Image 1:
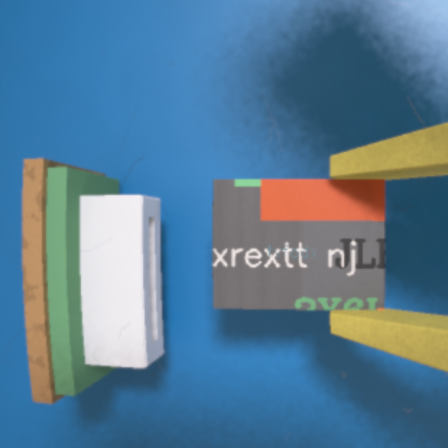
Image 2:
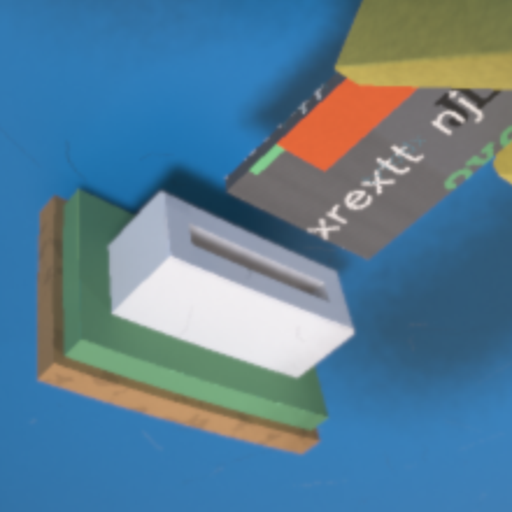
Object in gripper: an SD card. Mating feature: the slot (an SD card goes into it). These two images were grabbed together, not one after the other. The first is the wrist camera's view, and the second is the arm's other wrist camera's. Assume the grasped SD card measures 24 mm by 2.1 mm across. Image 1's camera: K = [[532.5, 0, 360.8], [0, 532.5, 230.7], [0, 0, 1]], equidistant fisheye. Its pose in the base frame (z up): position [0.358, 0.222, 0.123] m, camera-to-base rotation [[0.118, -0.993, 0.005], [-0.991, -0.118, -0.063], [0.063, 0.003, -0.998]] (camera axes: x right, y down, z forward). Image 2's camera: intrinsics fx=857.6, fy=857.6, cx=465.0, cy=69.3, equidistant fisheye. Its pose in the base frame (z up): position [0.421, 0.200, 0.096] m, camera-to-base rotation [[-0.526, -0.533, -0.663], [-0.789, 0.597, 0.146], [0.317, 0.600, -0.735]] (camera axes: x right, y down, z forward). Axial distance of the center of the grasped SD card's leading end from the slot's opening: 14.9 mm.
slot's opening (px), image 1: (152, 279)
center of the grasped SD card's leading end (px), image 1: (213, 243)
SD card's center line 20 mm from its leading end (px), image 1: (319, 244)
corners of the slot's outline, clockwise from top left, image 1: (148, 216), (154, 217), (157, 339), (151, 343)
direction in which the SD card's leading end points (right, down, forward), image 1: [-1.00, 0.00, -0.04]
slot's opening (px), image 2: (262, 265)
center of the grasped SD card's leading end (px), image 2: (299, 223)
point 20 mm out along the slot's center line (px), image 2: (356, 180)
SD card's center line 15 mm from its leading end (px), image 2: (383, 149)
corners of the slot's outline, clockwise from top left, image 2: (188, 223), (324, 282), (329, 302), (191, 244)
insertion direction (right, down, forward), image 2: [-0.72, 0.66, 0.22]
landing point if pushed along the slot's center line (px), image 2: (227, 288)
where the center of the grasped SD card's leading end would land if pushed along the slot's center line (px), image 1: (139, 243)
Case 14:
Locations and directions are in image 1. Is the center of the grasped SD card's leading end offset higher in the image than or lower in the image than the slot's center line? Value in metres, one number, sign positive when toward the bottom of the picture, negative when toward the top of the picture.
-0.0072
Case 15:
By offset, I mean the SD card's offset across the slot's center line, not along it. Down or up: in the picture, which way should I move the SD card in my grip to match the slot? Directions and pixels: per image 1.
down
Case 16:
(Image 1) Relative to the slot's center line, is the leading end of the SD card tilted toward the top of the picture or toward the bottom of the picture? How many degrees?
0°
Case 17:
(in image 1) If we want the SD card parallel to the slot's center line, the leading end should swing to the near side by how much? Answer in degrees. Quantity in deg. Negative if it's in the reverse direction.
1
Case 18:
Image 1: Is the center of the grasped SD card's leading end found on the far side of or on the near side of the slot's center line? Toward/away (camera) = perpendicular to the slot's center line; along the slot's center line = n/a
near side
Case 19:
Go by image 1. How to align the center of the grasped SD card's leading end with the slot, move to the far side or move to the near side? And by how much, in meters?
0.0079 m to the far side
